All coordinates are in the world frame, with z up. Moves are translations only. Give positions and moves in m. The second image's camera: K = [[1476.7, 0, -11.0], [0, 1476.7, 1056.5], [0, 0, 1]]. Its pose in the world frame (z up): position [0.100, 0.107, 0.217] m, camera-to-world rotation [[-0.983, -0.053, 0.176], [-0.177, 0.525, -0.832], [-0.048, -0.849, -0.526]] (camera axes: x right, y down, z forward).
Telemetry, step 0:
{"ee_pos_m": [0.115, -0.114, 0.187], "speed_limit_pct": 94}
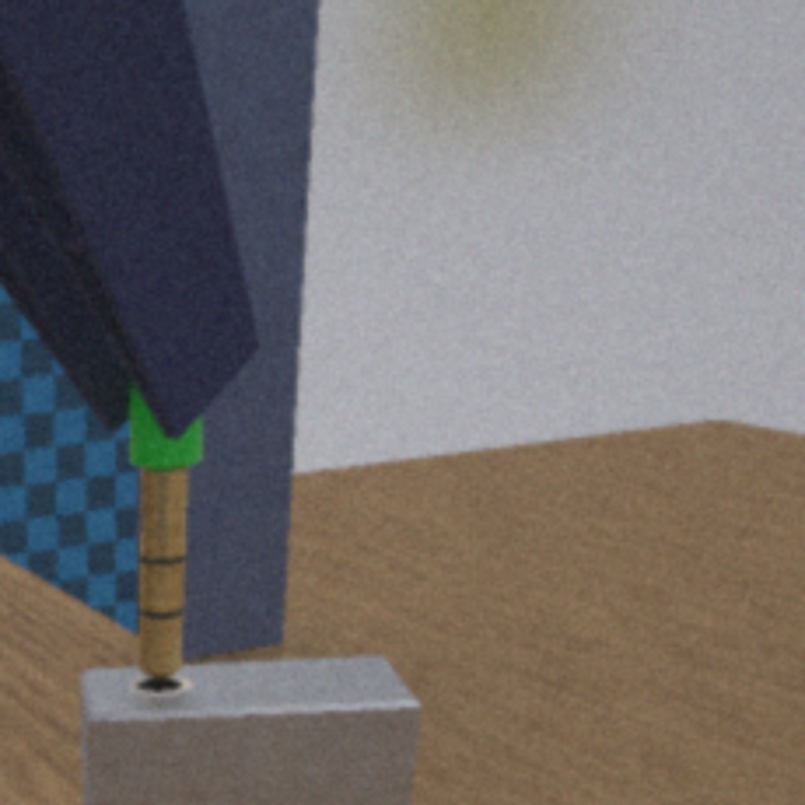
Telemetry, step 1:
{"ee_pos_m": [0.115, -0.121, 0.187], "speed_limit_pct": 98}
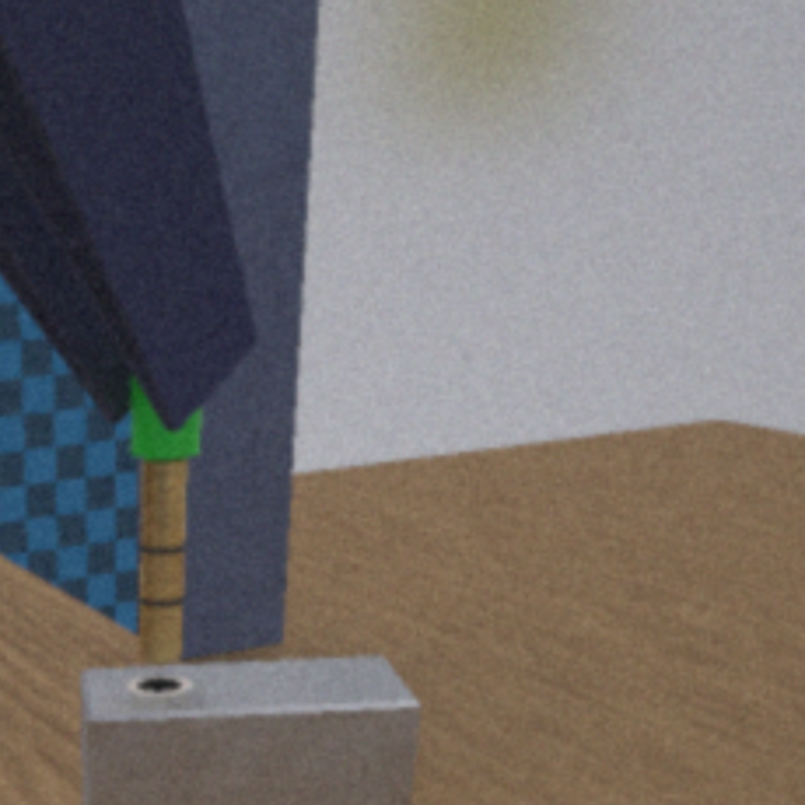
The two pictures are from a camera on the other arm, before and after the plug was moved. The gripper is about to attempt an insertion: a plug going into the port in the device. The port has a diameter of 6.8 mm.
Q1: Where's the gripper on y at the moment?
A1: -0.121
